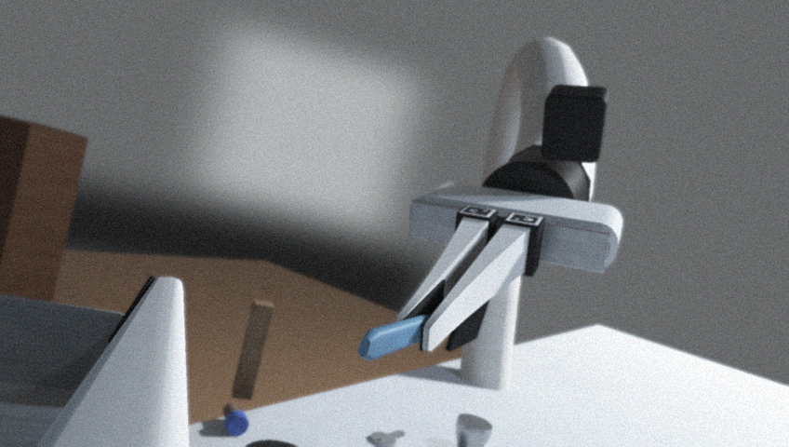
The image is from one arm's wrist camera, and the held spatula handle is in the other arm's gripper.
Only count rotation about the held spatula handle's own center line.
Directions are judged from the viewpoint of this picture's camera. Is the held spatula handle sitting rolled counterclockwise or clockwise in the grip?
clockwise
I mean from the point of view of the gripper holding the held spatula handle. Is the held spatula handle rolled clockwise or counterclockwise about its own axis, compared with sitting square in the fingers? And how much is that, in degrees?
9 deg counterclockwise
